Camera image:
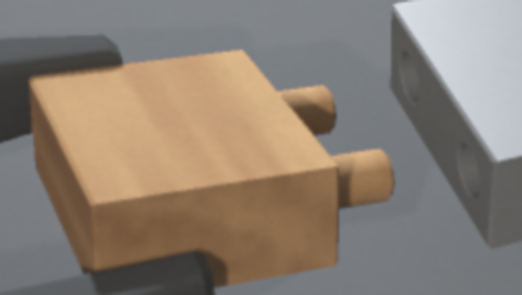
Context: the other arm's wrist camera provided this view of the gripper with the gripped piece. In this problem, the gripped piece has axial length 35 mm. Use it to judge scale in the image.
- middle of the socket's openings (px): (437, 122)
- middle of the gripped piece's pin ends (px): (357, 140)
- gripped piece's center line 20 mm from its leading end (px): (195, 164)
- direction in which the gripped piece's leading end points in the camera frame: [0.90, -0.13, 0.41]
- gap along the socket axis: 10.5 mm
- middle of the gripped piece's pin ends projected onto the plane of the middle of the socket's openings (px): (437, 122)
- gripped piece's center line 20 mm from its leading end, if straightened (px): (195, 177)
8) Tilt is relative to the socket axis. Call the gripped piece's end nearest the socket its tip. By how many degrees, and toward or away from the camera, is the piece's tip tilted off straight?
4 degrees, away from the camera.
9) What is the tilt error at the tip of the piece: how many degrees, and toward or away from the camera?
4° away from the camera
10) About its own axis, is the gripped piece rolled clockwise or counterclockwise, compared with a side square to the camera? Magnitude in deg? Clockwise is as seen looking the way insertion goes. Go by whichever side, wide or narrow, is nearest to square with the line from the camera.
clockwise, 27°
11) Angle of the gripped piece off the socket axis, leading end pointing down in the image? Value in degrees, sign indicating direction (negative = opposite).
+4
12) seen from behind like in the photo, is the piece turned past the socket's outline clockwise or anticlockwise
anticlockwise
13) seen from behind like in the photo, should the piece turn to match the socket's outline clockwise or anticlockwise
clockwise
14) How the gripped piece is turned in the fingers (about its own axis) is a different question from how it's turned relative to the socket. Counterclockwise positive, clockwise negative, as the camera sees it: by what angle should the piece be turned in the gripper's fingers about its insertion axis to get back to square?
-13°
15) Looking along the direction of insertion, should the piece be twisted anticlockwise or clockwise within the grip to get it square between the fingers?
clockwise
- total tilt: 6°
